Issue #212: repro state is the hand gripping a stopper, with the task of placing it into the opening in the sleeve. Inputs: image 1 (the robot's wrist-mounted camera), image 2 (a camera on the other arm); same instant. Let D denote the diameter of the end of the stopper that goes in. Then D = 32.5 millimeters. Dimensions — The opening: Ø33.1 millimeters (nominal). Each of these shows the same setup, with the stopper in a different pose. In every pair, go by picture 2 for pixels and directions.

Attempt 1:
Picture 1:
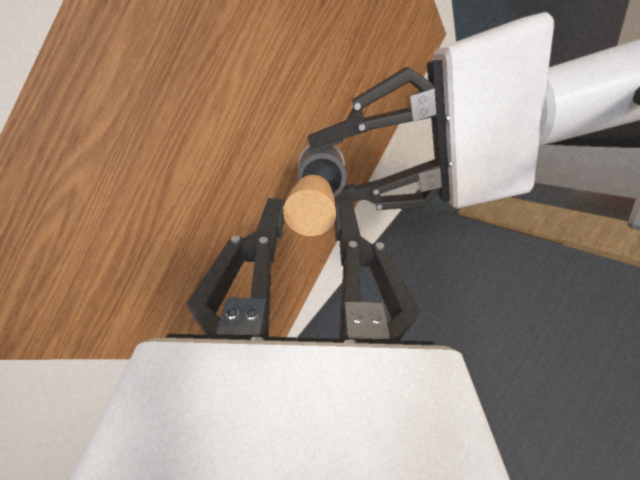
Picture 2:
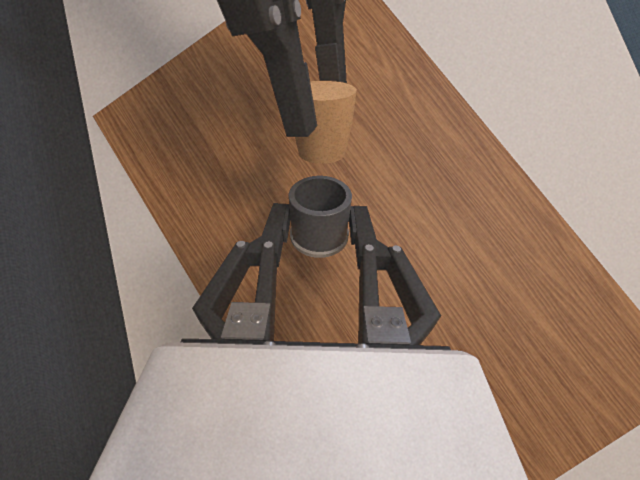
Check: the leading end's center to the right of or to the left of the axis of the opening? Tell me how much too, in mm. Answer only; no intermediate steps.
right, 0.4 mm
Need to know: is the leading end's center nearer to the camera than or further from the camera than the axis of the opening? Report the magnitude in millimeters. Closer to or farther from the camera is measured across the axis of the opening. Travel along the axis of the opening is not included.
further, 7.3 mm
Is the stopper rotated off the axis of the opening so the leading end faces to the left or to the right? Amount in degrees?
right, 1°
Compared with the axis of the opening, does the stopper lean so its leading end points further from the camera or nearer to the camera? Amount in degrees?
nearer, 4°
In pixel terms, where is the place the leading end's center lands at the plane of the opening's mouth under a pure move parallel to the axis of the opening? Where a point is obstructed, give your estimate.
[321, 186]

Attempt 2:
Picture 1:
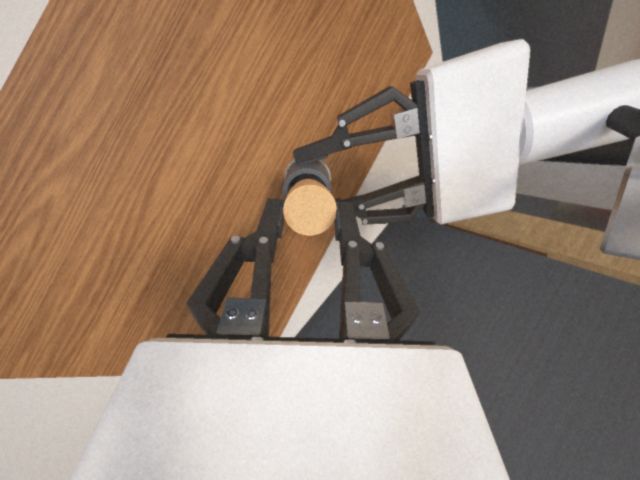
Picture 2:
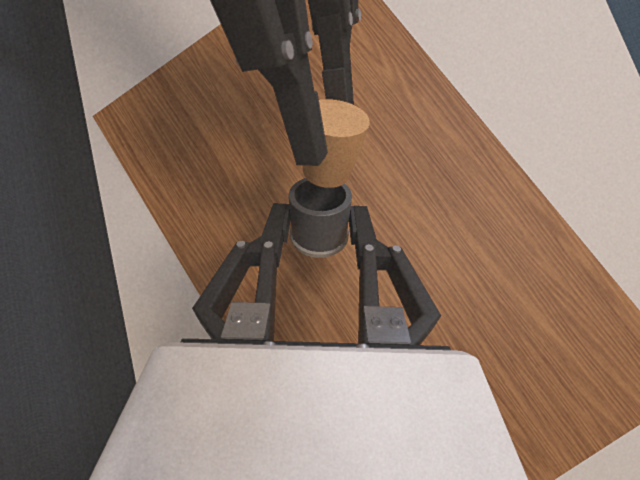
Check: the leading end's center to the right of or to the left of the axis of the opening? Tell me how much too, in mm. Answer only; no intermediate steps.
right, 3.3 mm
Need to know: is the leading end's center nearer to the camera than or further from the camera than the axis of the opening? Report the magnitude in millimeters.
nearer, 1.9 mm
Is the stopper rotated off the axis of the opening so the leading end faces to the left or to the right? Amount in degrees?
left, 5°
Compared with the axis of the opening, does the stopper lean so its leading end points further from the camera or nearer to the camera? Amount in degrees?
further, 4°
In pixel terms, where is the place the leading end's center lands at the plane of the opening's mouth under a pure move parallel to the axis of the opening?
[325, 195]
